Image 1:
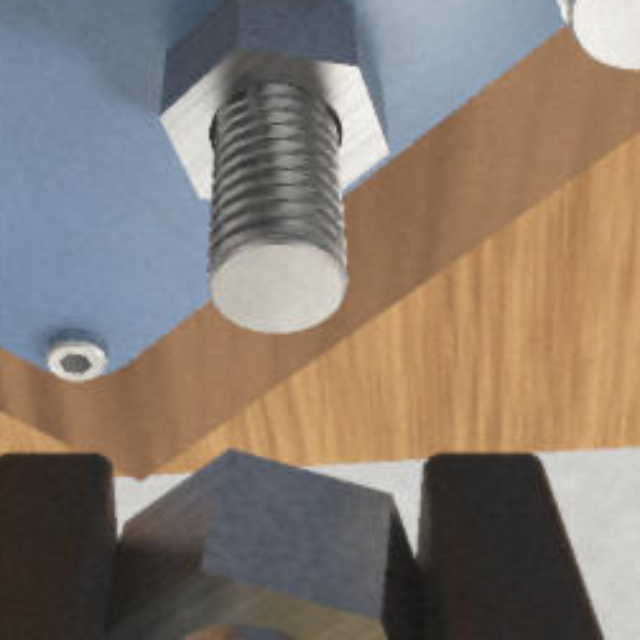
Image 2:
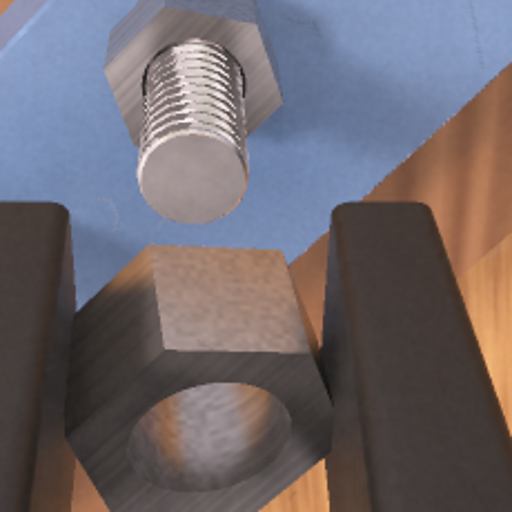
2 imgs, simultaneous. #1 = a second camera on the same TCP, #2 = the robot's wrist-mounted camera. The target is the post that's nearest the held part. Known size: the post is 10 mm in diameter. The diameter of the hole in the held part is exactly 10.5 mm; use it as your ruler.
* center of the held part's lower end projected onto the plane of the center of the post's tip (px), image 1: (277, 302)
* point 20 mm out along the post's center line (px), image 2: (191, 347)
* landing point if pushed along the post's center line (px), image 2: (192, 166)

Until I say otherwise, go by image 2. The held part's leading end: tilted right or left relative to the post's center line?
left

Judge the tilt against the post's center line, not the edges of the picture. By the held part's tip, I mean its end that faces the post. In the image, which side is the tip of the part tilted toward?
Left
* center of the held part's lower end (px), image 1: (279, 561)
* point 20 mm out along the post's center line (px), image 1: (279, 558)
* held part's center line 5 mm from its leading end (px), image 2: (201, 390)
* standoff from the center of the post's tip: 19.5 mm

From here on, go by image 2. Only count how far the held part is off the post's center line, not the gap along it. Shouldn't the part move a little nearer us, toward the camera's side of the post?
No

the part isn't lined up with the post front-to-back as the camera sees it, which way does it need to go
back, away from the camera

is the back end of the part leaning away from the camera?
yes

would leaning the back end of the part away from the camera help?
no
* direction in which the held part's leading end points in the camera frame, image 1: [0.15, -0.46, 0.87]
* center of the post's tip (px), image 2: (192, 179)
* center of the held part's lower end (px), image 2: (190, 327)
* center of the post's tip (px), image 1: (277, 290)

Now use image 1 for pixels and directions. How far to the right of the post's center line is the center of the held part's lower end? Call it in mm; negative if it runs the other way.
0.0
